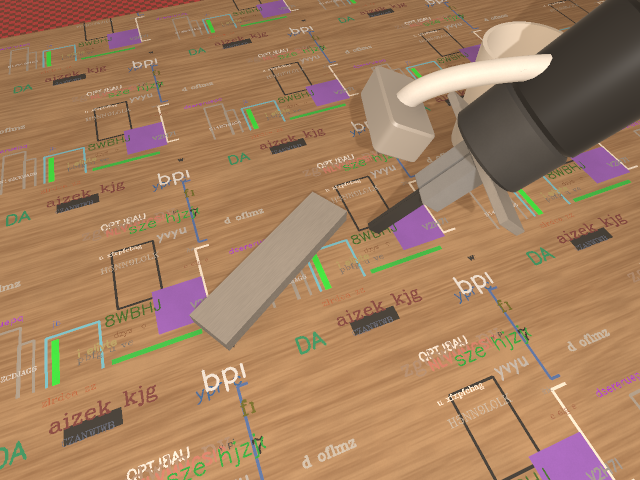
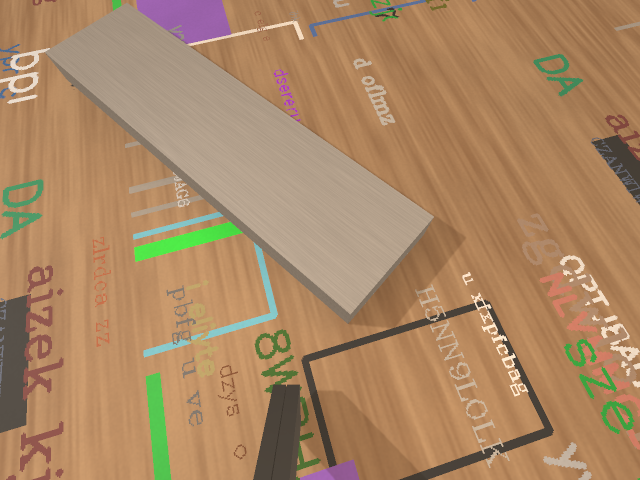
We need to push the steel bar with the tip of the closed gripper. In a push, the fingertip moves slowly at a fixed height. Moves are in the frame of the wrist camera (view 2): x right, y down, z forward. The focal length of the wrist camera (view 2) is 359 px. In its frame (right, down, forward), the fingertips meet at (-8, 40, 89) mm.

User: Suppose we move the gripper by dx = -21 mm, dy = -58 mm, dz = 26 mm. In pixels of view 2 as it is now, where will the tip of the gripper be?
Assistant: (229, 185)

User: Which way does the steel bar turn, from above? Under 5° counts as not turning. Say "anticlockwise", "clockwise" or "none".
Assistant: anticlockwise

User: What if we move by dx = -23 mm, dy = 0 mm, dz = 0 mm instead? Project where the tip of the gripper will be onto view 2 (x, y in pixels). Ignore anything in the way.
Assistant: (196, 401)
